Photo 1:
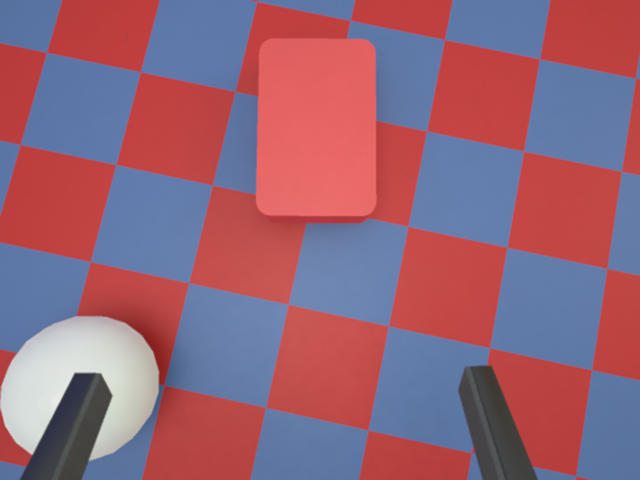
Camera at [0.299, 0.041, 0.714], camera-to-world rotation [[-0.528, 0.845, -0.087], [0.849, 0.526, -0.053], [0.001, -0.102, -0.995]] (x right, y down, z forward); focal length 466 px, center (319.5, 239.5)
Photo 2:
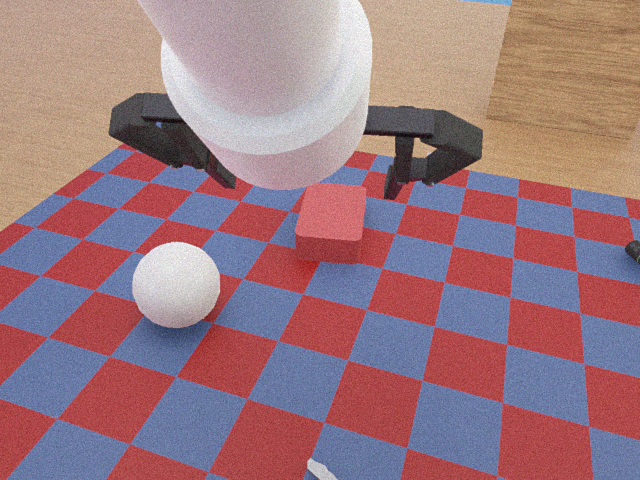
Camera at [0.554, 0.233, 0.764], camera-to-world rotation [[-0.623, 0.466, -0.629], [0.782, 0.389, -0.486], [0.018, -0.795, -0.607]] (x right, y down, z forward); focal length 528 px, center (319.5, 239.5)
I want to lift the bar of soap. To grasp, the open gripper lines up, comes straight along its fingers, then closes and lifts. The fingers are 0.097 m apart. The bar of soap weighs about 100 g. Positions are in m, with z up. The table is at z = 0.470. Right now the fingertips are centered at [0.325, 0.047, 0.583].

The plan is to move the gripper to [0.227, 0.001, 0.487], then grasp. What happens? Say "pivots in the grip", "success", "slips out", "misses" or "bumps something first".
success

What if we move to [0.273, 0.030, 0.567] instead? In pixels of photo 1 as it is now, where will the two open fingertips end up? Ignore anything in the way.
[180, 204] and [482, 199]

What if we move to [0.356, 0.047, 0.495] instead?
[156, 402] and [369, 399]

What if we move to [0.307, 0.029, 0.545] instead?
[142, 290] and [411, 286]

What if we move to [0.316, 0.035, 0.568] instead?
[114, 325] and [428, 320]
